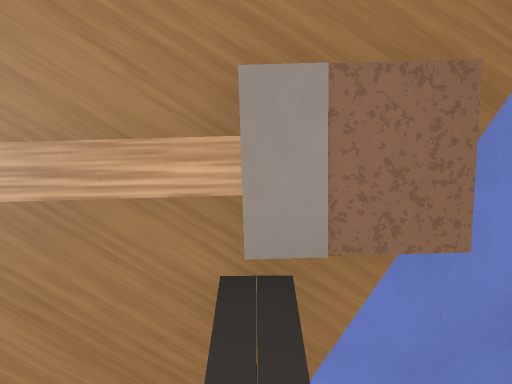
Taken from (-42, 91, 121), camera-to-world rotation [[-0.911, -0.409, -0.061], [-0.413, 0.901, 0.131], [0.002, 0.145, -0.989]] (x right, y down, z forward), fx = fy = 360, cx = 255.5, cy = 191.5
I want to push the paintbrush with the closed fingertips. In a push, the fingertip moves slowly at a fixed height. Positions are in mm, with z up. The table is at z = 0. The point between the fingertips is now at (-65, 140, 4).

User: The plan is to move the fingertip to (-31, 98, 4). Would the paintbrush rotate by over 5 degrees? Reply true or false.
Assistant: true
